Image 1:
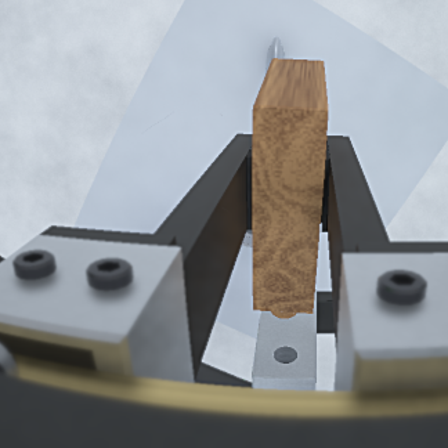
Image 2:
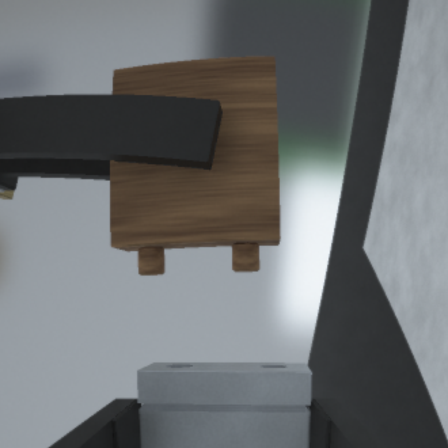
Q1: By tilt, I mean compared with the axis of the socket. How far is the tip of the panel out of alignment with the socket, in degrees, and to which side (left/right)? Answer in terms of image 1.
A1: 2 degrees, left
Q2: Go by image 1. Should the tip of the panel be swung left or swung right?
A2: It should be swung right.
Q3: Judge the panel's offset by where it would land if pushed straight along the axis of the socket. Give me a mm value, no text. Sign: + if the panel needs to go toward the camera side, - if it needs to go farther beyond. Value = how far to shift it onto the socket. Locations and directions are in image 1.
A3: -7.4
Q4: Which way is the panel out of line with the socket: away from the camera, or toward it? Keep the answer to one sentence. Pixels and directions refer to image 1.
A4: It is out of line toward the camera.
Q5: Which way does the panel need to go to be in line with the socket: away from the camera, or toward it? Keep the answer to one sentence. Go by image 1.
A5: It needs to go away from the camera.
